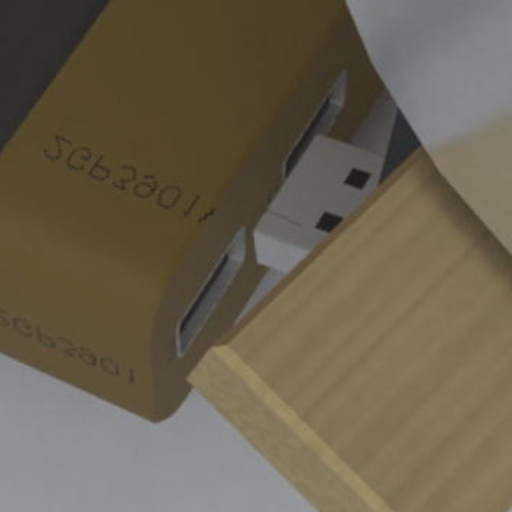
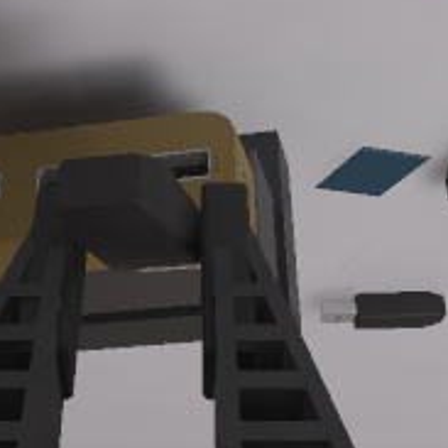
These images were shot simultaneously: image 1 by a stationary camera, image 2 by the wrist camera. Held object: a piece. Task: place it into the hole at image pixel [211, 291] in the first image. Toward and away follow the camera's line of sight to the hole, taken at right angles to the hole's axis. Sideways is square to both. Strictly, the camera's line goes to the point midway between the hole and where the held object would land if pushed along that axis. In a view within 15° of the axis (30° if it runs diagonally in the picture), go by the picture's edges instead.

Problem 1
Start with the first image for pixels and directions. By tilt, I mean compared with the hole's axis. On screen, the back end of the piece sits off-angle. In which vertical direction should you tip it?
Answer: Down
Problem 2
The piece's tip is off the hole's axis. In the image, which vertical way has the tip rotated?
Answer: Down
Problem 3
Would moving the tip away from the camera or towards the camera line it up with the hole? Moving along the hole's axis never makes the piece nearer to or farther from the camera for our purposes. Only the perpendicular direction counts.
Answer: away
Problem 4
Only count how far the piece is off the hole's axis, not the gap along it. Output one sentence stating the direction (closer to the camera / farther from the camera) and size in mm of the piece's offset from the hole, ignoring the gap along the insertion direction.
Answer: The piece is 18.6 mm closer to the camera.
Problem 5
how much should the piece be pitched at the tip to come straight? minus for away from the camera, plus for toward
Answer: +4°
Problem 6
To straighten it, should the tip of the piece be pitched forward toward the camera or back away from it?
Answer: The tip should be pitched forward toward the camera.
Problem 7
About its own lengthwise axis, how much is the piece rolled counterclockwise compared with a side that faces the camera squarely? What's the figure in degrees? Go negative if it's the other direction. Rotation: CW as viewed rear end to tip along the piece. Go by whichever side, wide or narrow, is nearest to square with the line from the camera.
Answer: -36
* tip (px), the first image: (285, 197)
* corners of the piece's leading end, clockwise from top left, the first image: (316, 131), (319, 165), (255, 263), (250, 229)
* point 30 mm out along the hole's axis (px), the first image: (497, 416)
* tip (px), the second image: (172, 257)
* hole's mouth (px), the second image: (176, 166)
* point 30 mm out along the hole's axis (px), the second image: (135, 93)
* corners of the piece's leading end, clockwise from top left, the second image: (139, 247), (205, 242), (206, 267), (139, 272)
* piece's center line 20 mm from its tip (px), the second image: (143, 227)
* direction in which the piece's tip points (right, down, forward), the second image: [0.22, 0.39, 0.89]
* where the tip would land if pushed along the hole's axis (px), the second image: (183, 272)
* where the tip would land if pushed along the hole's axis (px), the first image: (200, 161)
